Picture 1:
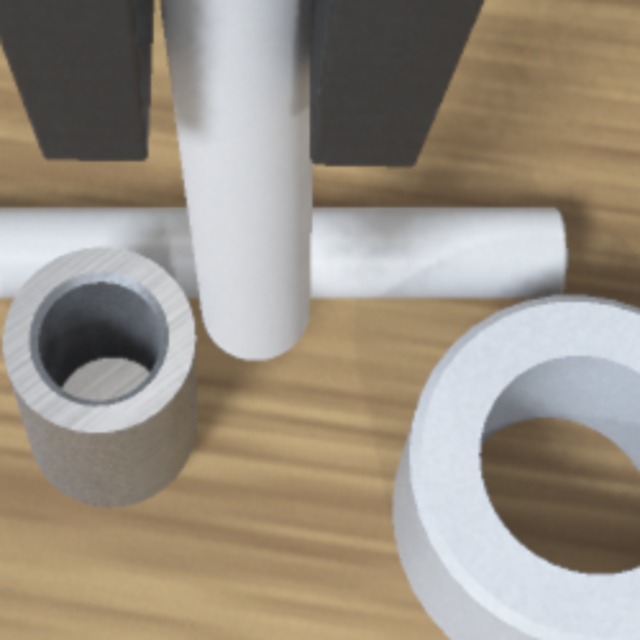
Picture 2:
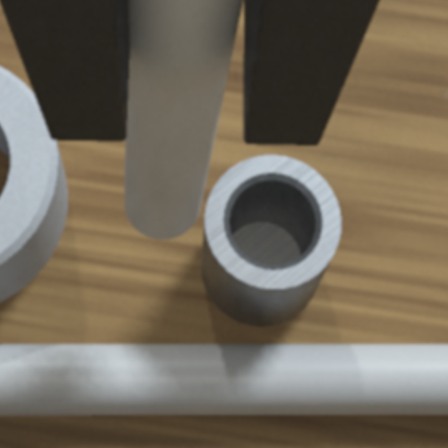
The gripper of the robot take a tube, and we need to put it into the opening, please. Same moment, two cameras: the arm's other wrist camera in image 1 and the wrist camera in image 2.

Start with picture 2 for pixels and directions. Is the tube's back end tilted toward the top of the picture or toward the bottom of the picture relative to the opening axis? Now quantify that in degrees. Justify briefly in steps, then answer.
Leading end at [162, 202]
50 mm back along its center line: [176, 77]
If it were straight, that would be at [159, 84]
The difference has a component of 7.3 px toward the top of the picture
At about 8.46 px/mm, that's 7.3 / 8.46 = 0.9 mm
Its back end leans asin(0.9 / 50) = 1° that way, so its leading end points toward the bottom of the picture
Answer: up, 1 degree
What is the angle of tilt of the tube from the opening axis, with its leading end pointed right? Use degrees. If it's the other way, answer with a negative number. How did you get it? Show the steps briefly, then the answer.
Leading end at [162, 202]
50 mm back along its center line: [176, 77]
If it were straight, that would be at [159, 84]
The difference has a component of 17.2 px right
At about 8.99 px/mm, that's 17.2 / 8.99 = 1.9 mm
Its back end leans asin(1.9 / 50) = 2° that way, so its leading end points left
Answer: -2
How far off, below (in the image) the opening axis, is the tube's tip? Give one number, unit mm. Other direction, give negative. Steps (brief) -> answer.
Leading end at [162, 202], opening at [273, 220]
Gap along the axis ≈ 10.1 mm
Pushed straight in, it lands at [163, 219]
Its miss has a component of 1.1 px toward the top of the picture
Scale that way ≈ 6.47 px/mm
Offset = 1.1 / 6.47 = 0.2 mm
Answer: -0.2
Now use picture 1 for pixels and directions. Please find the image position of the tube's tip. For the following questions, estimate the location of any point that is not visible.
[255, 307]
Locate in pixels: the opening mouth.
[99, 337]
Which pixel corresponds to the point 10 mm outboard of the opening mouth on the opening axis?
[94, 306]
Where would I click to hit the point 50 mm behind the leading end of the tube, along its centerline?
[244, 105]
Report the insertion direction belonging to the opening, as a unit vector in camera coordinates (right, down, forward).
[-0.01, 0.49, 0.87]
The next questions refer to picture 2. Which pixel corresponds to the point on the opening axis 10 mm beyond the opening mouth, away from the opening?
[277, 203]
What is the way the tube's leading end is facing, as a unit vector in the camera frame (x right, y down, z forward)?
[-0.05, 0.41, 0.91]
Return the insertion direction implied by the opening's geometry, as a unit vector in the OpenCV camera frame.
[-0.01, 0.39, 0.92]
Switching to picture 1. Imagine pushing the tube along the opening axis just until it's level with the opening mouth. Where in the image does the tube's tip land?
[254, 339]
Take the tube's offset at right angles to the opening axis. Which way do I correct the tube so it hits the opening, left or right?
left
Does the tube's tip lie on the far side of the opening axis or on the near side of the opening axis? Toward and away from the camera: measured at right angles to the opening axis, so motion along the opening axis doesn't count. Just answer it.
near side
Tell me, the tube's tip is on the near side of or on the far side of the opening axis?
near side
